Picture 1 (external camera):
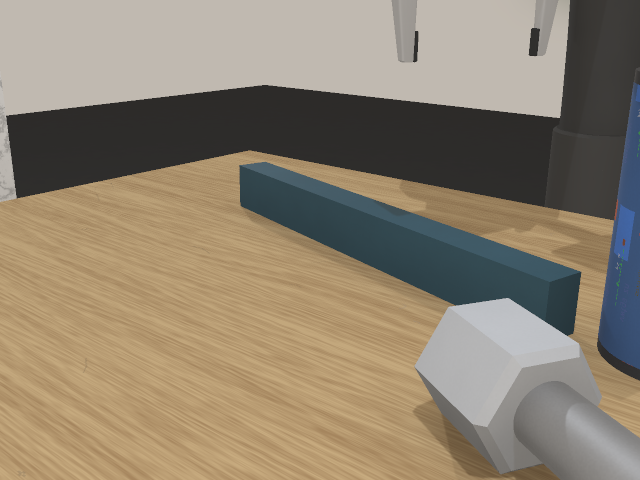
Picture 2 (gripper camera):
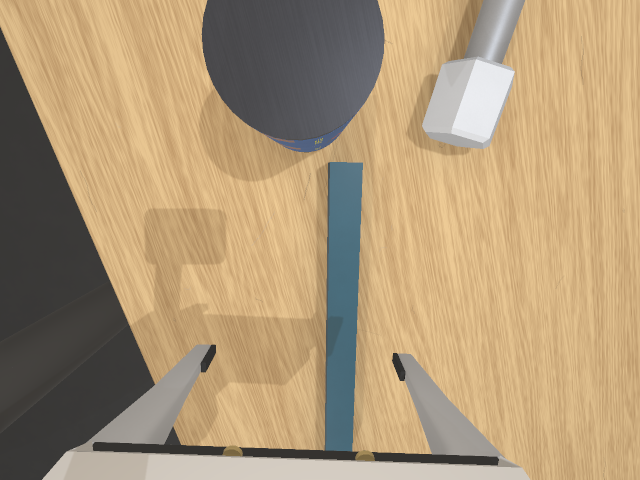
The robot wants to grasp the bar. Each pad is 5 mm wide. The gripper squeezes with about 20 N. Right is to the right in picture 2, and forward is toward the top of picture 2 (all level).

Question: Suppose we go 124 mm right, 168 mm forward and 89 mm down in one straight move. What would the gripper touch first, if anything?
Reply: The can
